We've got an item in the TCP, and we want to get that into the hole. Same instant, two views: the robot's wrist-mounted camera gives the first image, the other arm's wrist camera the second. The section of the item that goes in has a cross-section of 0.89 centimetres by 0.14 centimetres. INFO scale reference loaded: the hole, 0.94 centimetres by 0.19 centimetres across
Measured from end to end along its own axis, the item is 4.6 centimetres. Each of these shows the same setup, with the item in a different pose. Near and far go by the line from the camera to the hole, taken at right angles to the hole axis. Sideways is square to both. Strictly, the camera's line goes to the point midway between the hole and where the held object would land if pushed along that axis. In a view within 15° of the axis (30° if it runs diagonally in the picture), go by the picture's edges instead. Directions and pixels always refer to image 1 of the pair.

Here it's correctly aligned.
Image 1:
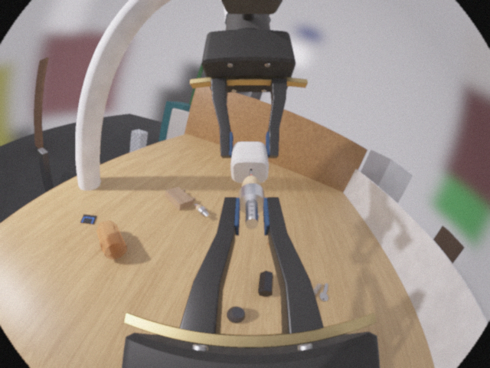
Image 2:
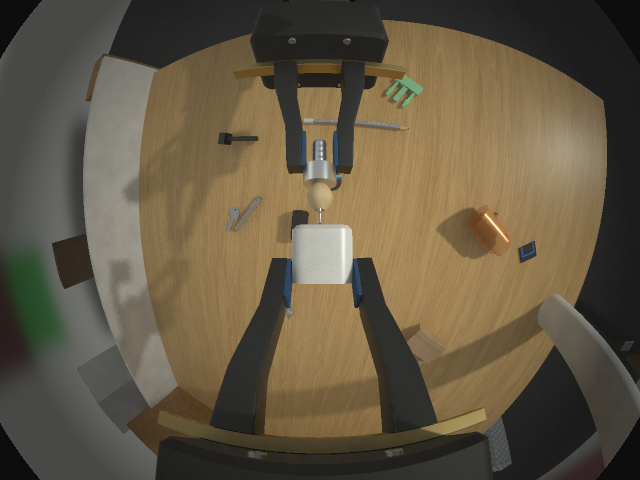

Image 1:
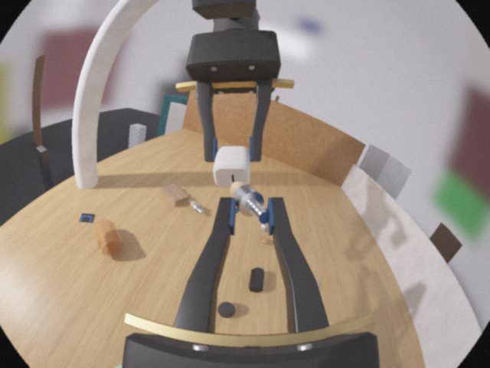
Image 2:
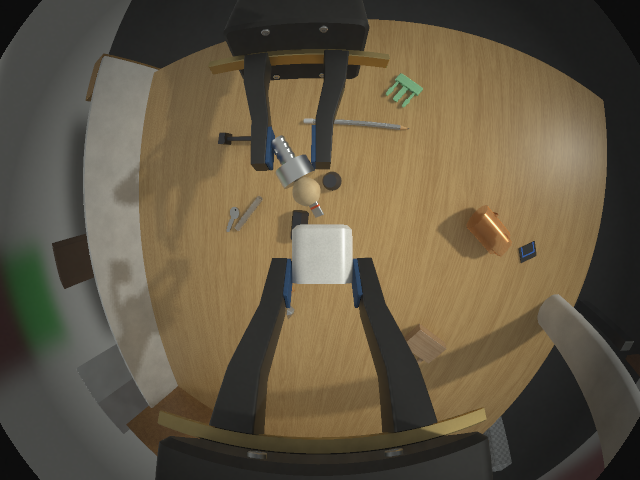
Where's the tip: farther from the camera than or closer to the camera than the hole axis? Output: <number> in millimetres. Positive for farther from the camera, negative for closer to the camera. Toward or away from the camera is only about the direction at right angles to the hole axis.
-0.1
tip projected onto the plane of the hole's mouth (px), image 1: (232, 178)

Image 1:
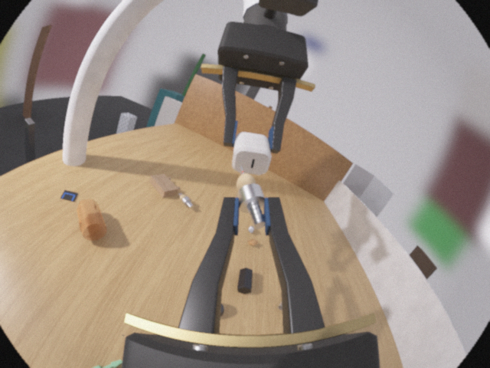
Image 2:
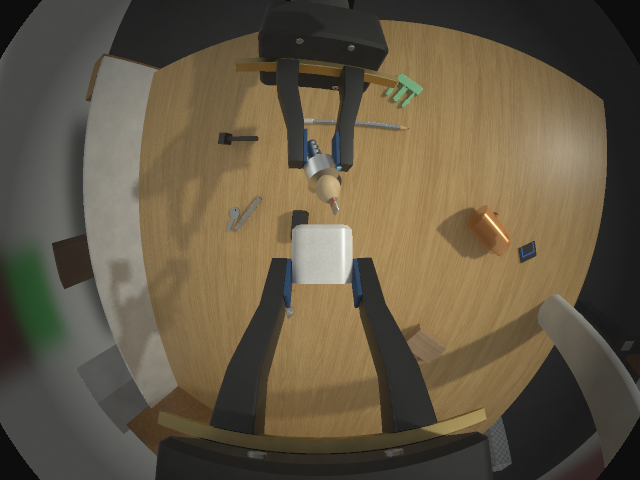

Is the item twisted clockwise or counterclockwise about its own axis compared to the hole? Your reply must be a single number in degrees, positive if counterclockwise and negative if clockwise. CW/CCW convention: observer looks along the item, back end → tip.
9.7
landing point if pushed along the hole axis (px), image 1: (241, 163)

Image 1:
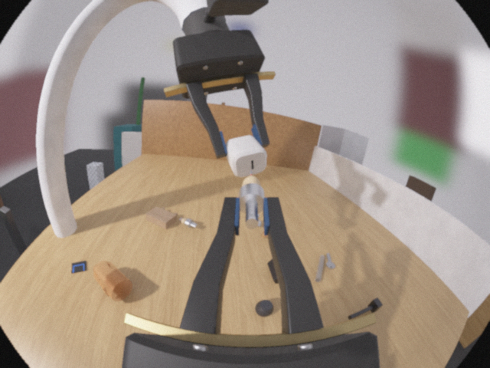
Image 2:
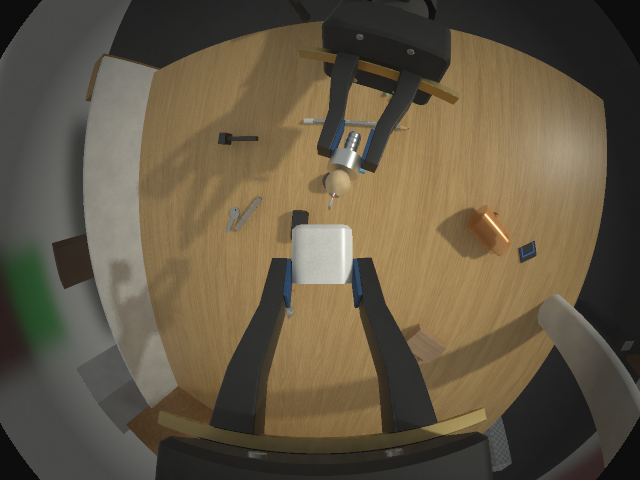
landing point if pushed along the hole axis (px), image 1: (246, 167)

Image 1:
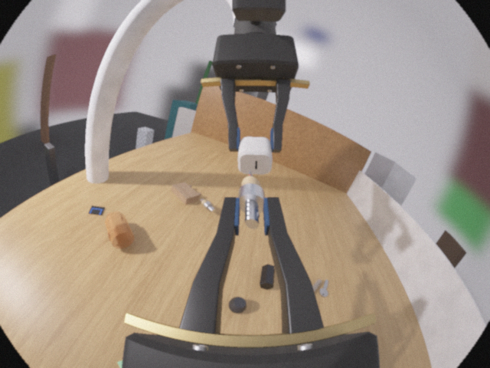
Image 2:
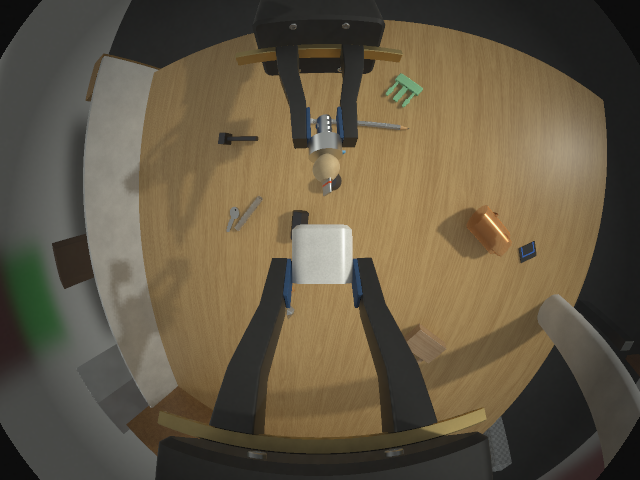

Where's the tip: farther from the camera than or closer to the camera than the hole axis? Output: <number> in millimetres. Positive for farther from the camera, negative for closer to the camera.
-3.0
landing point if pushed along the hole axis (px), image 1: (251, 162)
